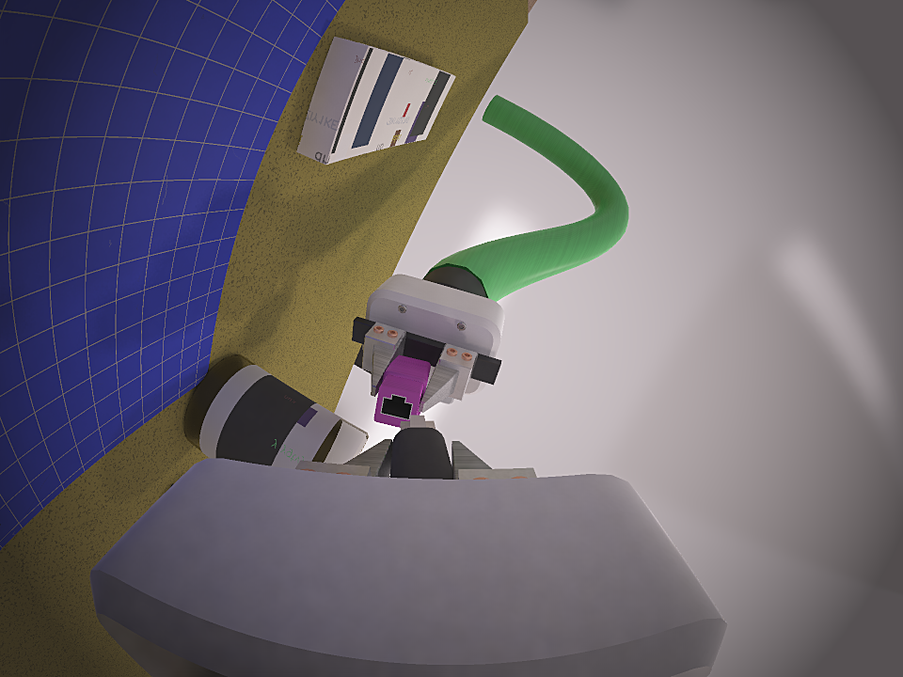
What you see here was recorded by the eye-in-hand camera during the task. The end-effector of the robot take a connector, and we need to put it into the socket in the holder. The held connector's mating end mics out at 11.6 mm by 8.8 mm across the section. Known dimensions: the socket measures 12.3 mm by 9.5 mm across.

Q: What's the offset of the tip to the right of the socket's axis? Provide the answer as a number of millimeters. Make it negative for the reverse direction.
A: +10
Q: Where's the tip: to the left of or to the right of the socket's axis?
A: Right
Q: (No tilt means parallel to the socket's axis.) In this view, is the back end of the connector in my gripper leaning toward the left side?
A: No
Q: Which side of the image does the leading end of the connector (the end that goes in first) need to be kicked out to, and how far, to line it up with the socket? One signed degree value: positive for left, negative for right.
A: -6°
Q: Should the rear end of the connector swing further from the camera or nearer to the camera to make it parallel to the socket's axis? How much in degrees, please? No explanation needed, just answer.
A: Further, 7°
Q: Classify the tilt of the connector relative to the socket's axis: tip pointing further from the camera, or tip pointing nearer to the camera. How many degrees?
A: Further, 7°
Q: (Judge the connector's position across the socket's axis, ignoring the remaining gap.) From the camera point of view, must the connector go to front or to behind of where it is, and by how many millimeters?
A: To behind, 8 mm
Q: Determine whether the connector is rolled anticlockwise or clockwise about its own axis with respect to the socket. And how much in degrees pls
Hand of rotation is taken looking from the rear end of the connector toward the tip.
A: Anticlockwise, 12°
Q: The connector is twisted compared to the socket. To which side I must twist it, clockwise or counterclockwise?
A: Clockwise
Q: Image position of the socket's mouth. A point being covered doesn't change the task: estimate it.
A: (396, 408)
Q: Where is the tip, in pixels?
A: (417, 429)
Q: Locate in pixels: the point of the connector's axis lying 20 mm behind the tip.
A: (419, 453)
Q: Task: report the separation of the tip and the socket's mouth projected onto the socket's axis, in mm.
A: 28 mm
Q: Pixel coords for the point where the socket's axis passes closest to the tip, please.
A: (384, 439)
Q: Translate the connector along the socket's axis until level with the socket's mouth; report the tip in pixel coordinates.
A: (423, 400)
